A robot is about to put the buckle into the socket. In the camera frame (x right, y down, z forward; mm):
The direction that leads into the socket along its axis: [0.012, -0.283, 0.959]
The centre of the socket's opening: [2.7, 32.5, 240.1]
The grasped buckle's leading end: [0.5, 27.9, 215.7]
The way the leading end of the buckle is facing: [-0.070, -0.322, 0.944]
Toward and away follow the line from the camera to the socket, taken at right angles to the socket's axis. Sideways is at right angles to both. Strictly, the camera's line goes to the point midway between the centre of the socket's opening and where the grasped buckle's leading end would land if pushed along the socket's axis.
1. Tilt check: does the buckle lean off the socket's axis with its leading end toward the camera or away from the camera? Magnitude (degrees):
Toward, 2°
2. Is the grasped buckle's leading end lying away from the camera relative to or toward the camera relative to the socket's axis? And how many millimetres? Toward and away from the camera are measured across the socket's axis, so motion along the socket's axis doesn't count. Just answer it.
Toward, 11.3 mm
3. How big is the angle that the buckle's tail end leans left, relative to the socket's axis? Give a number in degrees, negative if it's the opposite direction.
-5
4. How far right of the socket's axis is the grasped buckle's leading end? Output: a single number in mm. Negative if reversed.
-2.1
